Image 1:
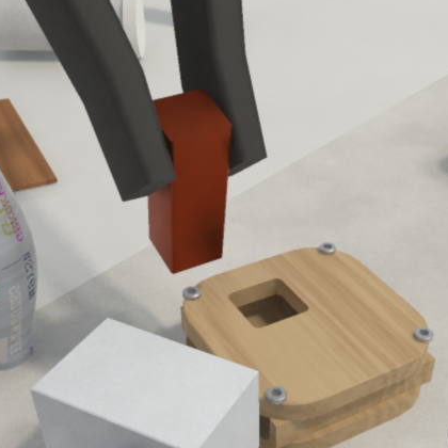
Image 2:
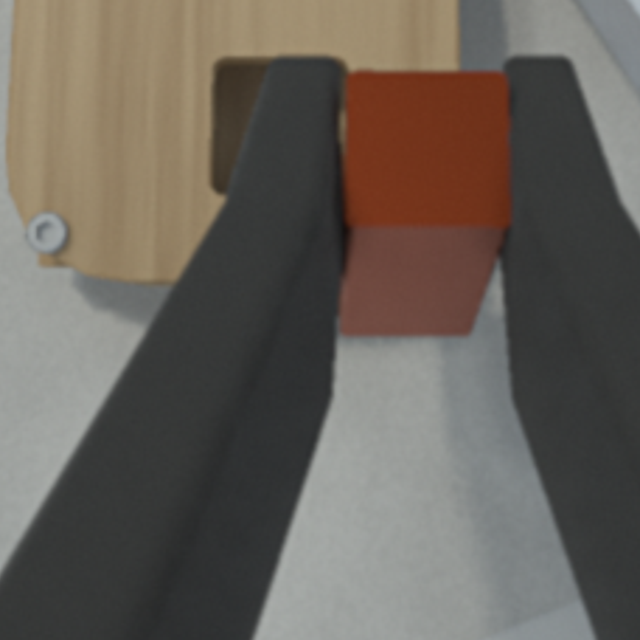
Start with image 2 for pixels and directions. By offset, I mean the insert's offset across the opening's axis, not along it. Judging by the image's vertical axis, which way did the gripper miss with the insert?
Down
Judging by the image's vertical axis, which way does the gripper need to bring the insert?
Up
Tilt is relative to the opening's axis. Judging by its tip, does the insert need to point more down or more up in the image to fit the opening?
up
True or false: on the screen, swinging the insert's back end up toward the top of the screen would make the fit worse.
True
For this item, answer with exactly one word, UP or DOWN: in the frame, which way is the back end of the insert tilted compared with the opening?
UP
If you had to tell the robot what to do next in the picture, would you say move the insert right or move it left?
I'd say move it left.
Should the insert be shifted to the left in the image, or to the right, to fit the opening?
It should be shifted to the left.
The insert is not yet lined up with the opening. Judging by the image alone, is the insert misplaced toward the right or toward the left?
Toward the right
